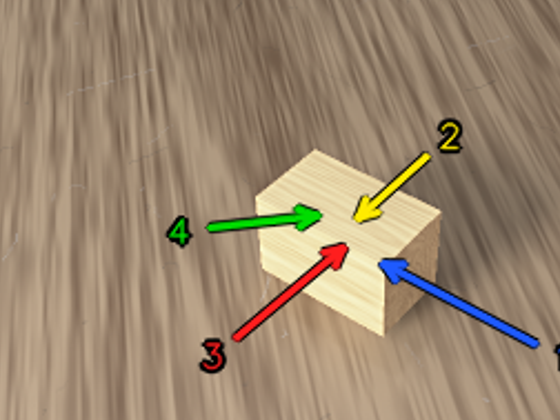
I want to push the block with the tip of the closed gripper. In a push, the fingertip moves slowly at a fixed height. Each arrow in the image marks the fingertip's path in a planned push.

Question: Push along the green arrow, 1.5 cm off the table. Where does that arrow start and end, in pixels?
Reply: From (210, 227) to (316, 215)

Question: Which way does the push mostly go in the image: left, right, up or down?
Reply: right

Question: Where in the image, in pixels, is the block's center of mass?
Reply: (348, 240)

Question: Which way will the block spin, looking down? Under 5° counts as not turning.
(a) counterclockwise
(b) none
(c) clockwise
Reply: c
